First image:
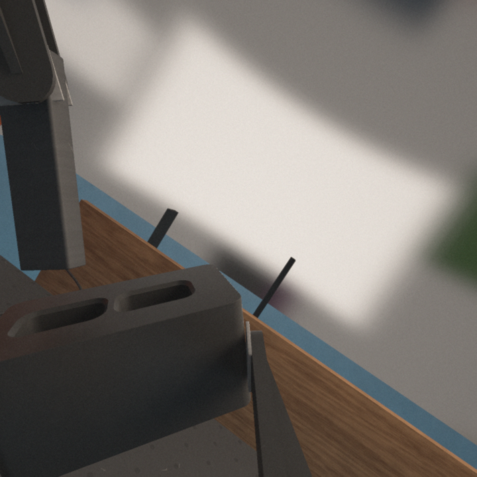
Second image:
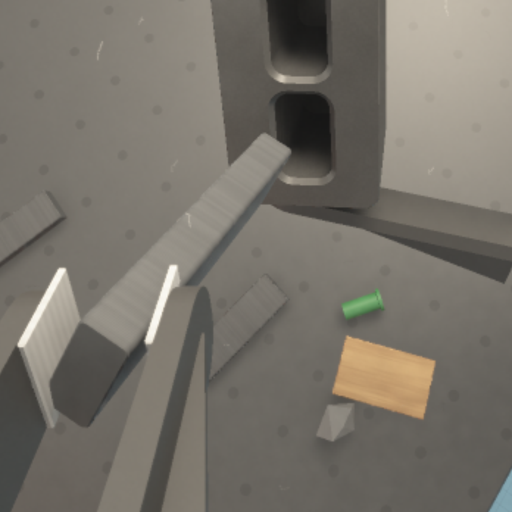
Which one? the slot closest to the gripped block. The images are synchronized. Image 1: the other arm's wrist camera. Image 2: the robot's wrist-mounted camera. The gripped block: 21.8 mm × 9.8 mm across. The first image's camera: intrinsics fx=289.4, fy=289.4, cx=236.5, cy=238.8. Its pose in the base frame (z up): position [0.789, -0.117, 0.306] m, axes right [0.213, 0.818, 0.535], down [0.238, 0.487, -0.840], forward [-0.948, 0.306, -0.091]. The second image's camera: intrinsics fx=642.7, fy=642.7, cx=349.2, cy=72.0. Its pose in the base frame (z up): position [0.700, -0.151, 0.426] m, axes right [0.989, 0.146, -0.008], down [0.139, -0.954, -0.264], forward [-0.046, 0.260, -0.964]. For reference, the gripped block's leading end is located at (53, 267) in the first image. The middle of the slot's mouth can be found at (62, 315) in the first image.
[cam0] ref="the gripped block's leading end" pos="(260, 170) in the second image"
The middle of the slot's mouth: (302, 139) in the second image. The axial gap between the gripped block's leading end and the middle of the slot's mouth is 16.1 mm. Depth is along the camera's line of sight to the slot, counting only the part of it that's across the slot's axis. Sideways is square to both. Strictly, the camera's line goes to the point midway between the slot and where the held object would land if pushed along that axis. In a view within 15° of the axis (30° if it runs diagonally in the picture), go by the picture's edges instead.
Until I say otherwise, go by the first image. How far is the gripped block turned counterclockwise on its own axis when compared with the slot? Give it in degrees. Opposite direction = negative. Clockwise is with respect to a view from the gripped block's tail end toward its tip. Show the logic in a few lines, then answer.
Across its tip, its midline runs from (30, 268) to (78, 267)
Matched to the slot, that would run from (20, 271) to (85, 264)
So it's rolled about 30° clockwise
Final answer: -30
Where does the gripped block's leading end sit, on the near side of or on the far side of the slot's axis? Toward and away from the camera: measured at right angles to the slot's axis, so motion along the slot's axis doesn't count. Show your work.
The first image: tip at (53, 267), slot at (62, 315)
The second image: tip at (260, 170), slot at (302, 139)
Let g be the gap along the axis, d the offset away from the first image's camera, and s the offset to the right in the first image
s ≈ 1.5 mm
In the first image it looks 18.3 mm out along the axis: 0.92 g + 0.38 d = 18.3
In the second image it looks -8.1 mm across the axis (right is positive): -0.82 d - 0.57 s = -8.1
Solving: g = 16.2 mm, d = 8.8 mm
Final answer: Far side
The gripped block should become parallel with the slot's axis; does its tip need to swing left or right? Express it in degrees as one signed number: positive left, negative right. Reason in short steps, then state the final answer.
Tip at (53, 267)
50 mm back along its center line: (37, 134)
If it were straight, that would be at (16, 129)
The difference has a component of 21.0 px right
At about 3.4 px/mm, that's 21.0 / 3.4 = 6.2 mm
Its tail end leans asin(6.2 / 50) = 7° that way, so its tip points left
Final answer: -7
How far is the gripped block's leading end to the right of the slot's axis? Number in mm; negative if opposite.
1.5
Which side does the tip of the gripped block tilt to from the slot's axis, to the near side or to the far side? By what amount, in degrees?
7 degrees to the near side
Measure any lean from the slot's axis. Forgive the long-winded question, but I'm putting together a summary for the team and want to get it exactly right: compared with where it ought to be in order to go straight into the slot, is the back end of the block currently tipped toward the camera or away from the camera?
Away
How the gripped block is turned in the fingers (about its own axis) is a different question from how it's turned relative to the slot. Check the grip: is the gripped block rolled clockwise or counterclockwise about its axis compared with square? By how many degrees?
31 degrees clockwise
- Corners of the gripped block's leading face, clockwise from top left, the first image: (18, 271), (40, 266), (87, 264), (68, 269)
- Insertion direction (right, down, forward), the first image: [0.09, 0.96, 0.26]
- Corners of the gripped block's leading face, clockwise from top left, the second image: (263, 130), (293, 150), (258, 208), (229, 188)
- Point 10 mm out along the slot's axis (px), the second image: (296, 156)
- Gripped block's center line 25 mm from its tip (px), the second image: (221, 216)
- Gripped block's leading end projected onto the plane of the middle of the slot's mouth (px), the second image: (273, 141)
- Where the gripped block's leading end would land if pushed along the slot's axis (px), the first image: (64, 305)
